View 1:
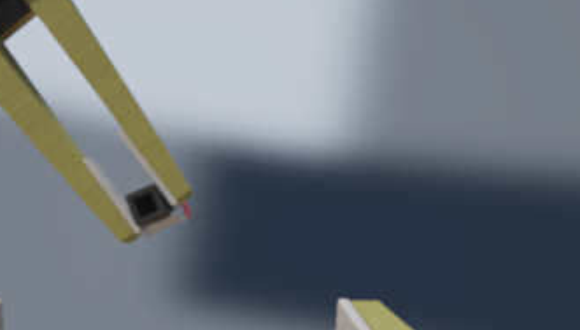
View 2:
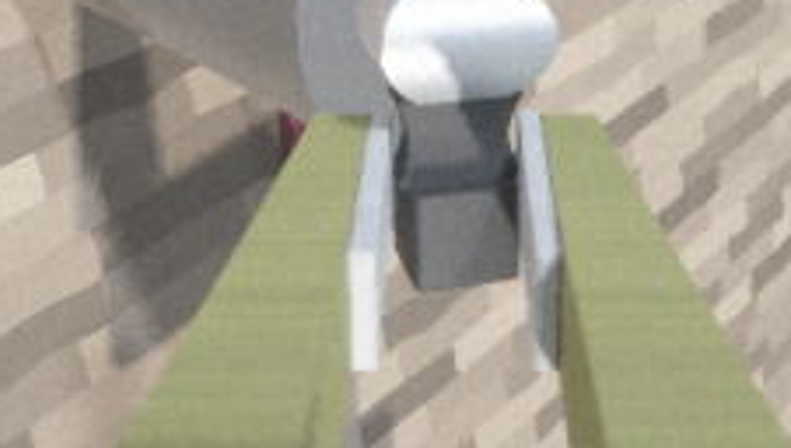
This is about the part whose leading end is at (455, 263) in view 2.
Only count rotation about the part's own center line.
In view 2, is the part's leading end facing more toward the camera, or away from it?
Away
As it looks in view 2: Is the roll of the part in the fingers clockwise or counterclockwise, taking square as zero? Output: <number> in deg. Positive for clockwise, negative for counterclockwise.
-15
